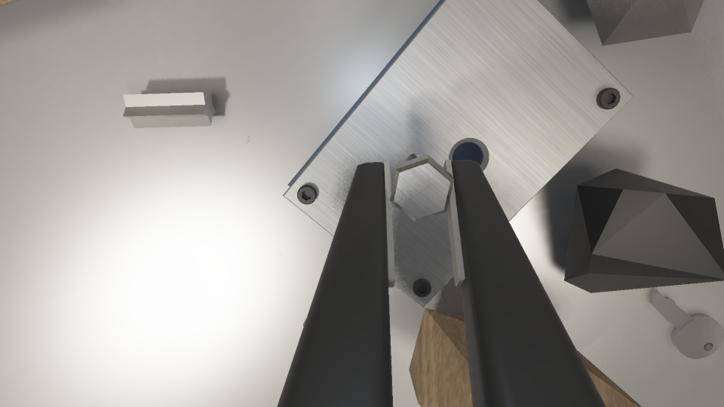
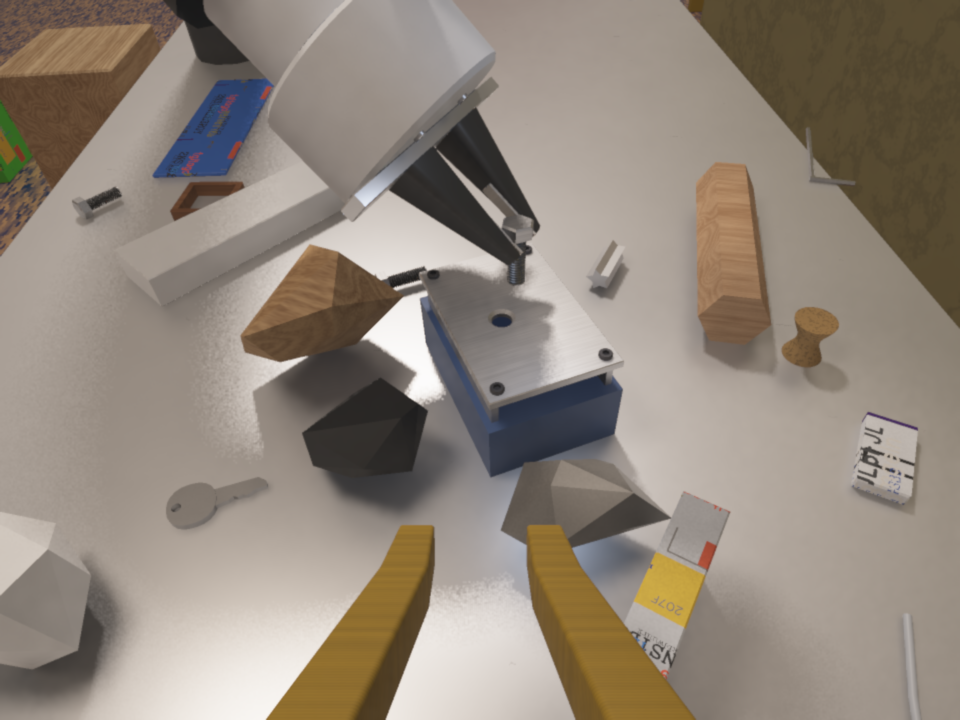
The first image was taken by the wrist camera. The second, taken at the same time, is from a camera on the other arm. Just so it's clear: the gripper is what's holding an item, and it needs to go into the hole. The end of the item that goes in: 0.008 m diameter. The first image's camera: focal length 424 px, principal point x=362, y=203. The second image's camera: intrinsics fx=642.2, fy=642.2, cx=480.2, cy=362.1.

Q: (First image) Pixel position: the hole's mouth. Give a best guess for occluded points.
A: x=468, y=158
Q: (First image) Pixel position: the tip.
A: x=417, y=166
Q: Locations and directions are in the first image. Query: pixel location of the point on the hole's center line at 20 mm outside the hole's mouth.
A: x=486, y=170
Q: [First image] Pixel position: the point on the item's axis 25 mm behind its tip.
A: x=421, y=187
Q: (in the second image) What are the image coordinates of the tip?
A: x=515, y=281
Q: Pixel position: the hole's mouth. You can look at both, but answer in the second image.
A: x=501, y=318
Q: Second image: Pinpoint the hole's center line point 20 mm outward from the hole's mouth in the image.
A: x=501, y=281
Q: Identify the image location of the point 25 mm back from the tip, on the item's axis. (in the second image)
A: x=517, y=230
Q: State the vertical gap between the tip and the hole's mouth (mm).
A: 8.3 mm
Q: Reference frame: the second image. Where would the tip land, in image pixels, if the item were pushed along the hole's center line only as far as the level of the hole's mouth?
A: x=515, y=295
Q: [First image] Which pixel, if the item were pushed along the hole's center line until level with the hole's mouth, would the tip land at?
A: x=414, y=161
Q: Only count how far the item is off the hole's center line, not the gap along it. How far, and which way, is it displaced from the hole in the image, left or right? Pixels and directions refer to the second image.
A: 6.1 mm right
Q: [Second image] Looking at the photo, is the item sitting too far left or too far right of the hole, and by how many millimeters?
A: Too far right, 6.1 mm
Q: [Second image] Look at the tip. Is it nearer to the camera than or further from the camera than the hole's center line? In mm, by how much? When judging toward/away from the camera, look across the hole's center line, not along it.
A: Further, 14.7 mm
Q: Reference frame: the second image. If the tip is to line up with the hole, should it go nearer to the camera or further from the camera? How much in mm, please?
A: Nearer, 14.7 mm
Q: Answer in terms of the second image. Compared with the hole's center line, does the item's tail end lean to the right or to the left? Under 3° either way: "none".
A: none
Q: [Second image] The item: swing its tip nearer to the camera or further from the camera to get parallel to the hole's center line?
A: Further
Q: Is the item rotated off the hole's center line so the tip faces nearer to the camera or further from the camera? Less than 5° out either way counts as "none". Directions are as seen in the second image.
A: none
